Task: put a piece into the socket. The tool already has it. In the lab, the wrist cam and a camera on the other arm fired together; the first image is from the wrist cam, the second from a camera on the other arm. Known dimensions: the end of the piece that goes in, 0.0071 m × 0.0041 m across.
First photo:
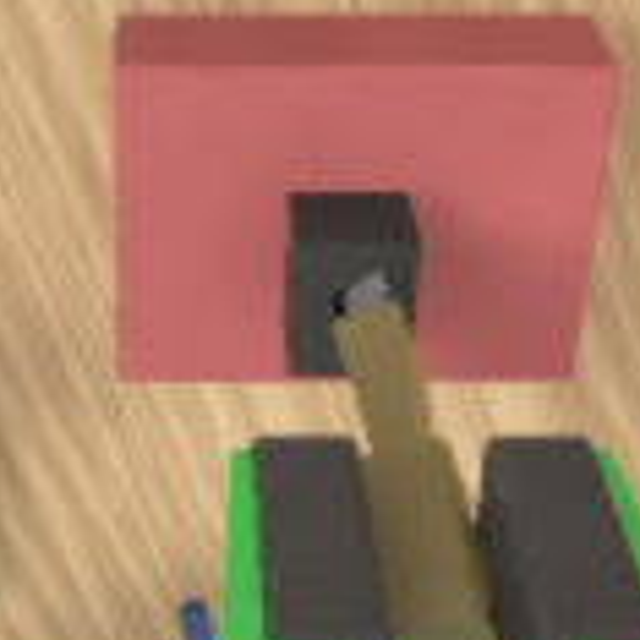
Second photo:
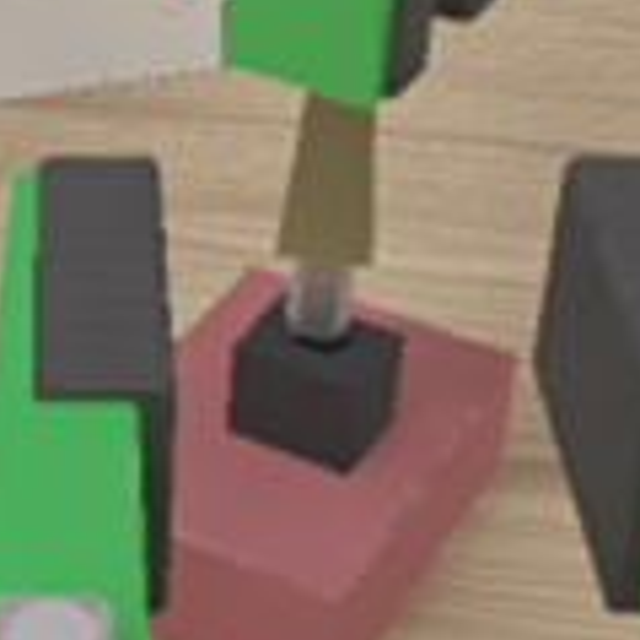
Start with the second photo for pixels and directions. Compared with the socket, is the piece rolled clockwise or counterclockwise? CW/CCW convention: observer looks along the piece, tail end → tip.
Counterclockwise

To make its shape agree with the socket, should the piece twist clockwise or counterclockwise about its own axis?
Clockwise

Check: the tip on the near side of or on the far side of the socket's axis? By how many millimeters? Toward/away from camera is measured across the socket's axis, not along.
Far side, 2 mm

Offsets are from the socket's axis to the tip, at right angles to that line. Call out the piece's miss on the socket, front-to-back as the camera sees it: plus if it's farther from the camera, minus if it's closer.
+2 mm
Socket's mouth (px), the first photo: (353, 312)
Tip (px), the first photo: (370, 303)
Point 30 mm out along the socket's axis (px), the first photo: (383, 469)
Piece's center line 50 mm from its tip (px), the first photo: (430, 594)
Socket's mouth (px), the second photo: (319, 339)
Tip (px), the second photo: (316, 328)
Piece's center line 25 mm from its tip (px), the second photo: (336, 138)
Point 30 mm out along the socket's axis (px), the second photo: (344, 107)
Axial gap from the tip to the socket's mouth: 0 mm
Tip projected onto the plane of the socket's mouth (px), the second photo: (316, 329)
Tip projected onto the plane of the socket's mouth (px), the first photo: (369, 302)

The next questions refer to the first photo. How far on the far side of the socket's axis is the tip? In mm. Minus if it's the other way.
-1
